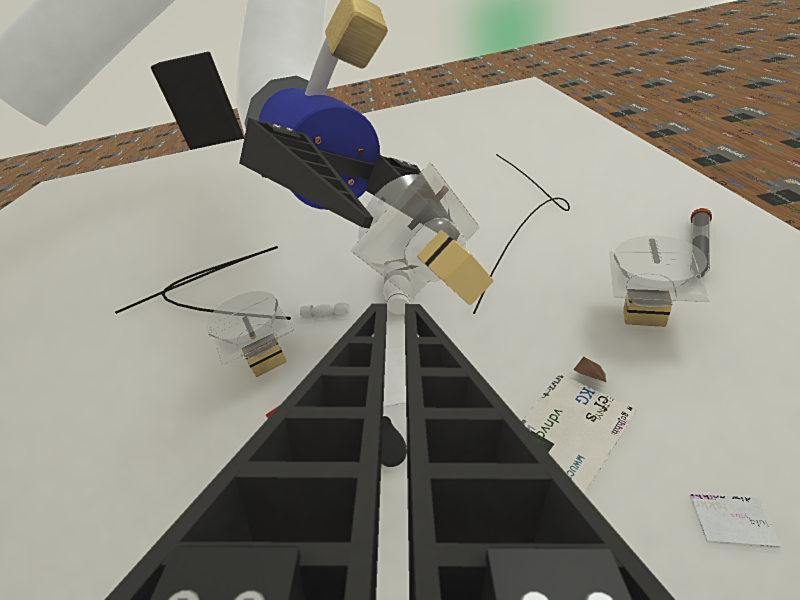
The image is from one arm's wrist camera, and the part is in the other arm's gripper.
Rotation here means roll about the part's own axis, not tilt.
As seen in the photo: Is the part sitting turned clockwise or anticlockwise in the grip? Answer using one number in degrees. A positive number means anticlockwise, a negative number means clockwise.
-27
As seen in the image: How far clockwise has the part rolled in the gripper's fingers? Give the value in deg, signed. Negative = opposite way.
27
